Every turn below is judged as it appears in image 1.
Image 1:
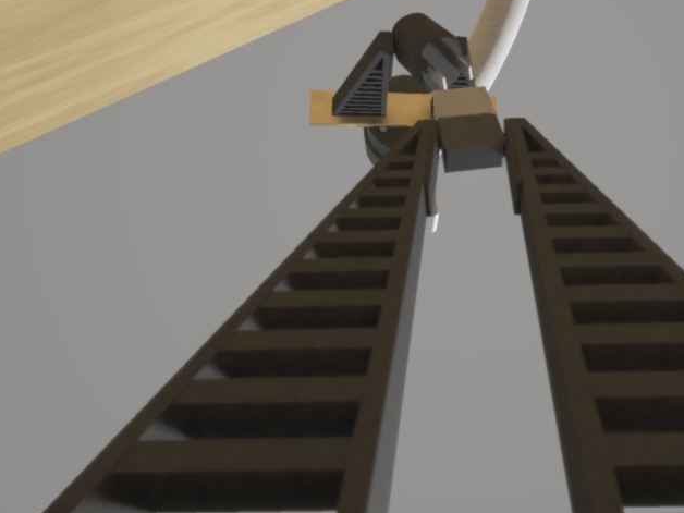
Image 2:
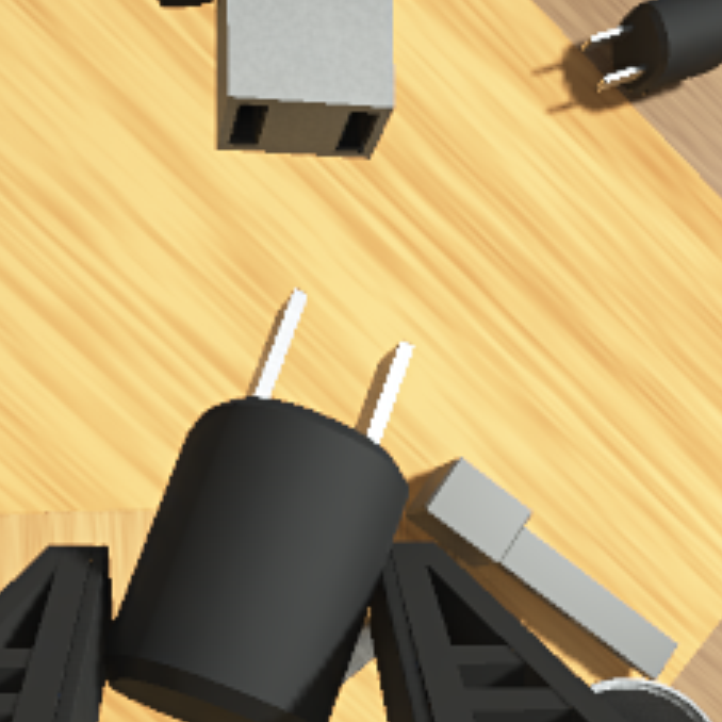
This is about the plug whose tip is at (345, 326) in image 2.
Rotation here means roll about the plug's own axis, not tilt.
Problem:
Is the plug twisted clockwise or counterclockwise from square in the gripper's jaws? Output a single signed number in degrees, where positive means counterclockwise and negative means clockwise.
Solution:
16
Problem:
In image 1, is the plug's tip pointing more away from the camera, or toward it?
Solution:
Toward
